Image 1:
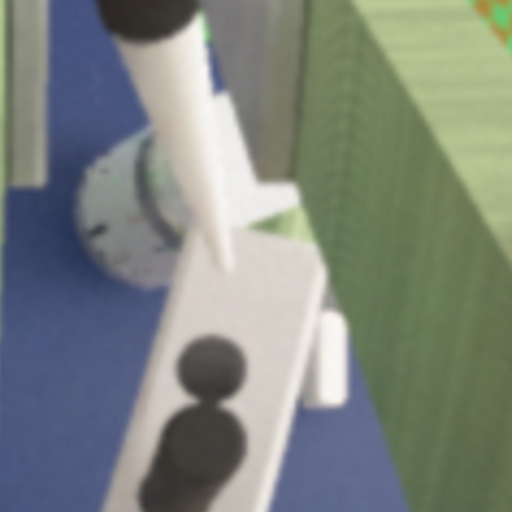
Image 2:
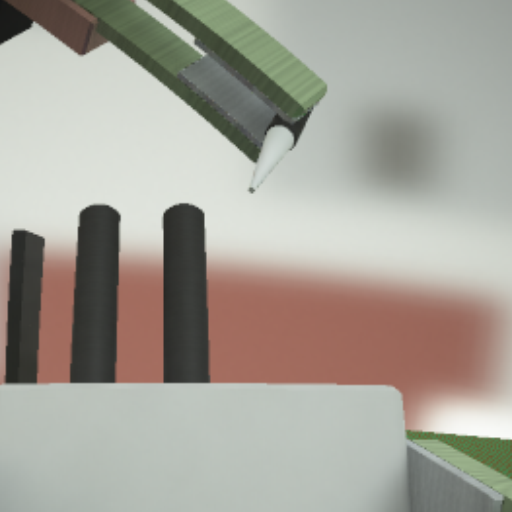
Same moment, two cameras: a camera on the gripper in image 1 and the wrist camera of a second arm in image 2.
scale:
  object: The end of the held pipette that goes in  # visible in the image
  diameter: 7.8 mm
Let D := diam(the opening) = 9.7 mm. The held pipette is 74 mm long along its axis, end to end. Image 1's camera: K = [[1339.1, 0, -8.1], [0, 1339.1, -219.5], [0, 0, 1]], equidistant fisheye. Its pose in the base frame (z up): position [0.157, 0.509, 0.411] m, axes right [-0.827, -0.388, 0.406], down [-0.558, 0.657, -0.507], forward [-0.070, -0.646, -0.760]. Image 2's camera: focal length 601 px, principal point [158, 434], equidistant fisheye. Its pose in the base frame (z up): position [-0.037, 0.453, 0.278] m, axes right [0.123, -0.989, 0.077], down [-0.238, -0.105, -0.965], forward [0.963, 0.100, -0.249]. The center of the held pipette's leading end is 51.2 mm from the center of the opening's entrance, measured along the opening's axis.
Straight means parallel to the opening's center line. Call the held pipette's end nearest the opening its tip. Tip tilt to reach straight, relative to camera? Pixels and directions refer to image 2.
27.0° away from the camera.
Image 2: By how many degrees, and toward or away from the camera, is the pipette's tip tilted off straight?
27.0 degrees, toward the camera.
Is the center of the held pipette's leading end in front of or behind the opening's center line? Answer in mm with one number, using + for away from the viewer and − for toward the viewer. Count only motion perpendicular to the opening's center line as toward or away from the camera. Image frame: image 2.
2
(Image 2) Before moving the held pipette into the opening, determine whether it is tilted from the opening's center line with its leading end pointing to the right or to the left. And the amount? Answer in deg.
16.5 degrees left
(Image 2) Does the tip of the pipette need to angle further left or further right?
Further right
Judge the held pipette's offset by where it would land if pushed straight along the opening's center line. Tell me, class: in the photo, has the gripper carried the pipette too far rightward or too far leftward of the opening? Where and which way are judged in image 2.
It has carried it too far leftward.
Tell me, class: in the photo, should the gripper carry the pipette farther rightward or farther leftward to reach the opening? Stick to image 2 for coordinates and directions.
It should carry it farther rightward.
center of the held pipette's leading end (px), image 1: [224, 267]
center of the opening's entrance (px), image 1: [211, 368]
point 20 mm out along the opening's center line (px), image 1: [227, 332]
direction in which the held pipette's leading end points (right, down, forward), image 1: [0.29, 0.88, 0.38]
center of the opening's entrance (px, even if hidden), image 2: [280, 400]
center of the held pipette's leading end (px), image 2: [251, 190]
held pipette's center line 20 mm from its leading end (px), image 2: [270, 155]
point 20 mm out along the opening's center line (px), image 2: [274, 306]
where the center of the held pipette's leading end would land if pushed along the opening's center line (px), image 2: [266, 404]
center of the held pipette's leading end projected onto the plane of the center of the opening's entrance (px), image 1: [186, 379]
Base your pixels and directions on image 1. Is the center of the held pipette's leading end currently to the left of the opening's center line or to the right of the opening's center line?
left
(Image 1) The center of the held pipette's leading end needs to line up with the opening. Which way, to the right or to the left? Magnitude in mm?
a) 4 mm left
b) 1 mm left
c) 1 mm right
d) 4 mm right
d
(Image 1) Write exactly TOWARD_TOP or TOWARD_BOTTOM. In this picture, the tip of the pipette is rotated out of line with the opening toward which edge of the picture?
TOWARD_BOTTOM
